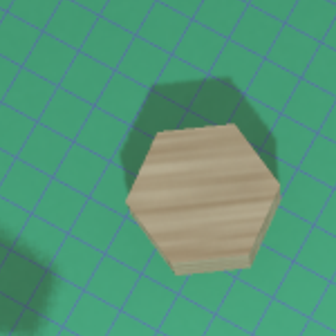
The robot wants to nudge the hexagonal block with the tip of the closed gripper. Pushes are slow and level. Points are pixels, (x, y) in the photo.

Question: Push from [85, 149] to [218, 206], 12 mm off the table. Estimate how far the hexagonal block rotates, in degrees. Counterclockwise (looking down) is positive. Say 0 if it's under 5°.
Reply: 0
